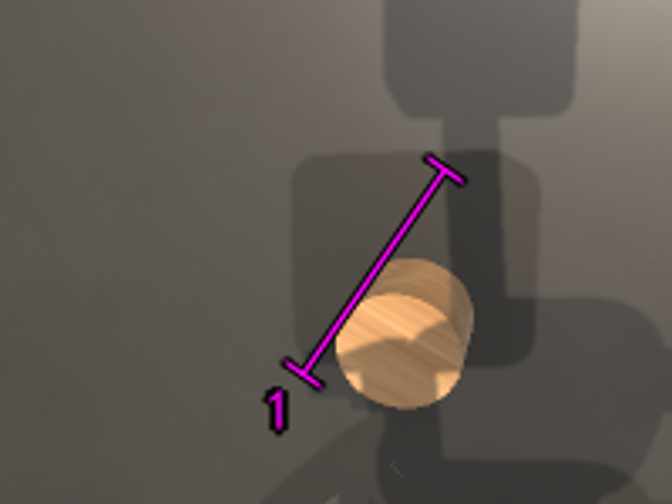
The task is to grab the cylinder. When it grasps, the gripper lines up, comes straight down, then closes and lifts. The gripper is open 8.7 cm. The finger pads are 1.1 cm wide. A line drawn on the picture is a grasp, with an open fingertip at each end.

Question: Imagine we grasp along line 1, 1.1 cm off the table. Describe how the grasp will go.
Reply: It slips out as the fingers close.
